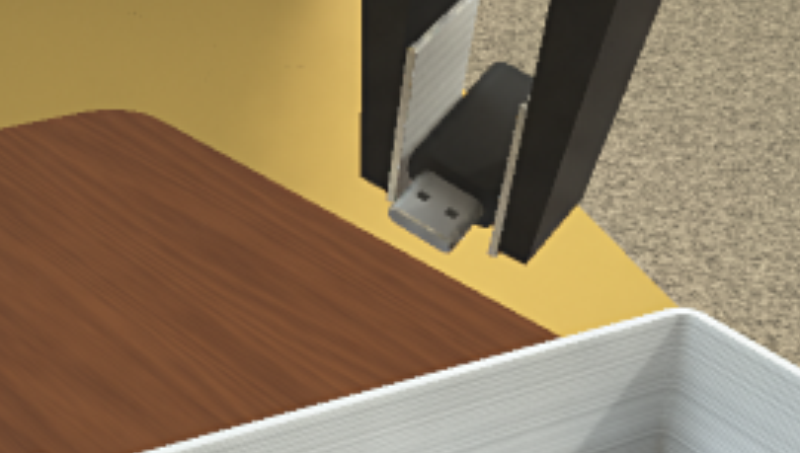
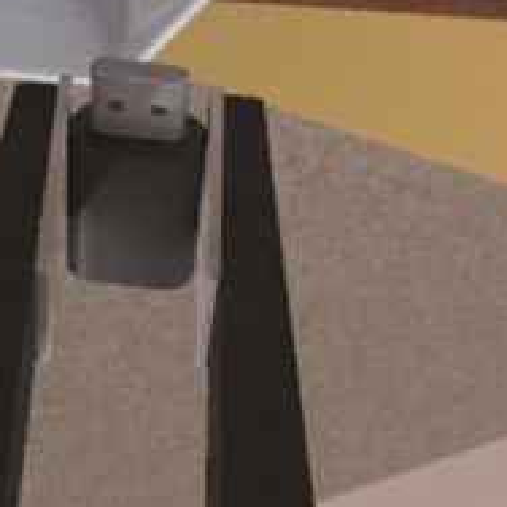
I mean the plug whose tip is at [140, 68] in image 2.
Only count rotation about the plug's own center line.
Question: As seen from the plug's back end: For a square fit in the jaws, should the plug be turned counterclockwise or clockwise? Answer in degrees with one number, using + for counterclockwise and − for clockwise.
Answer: -6
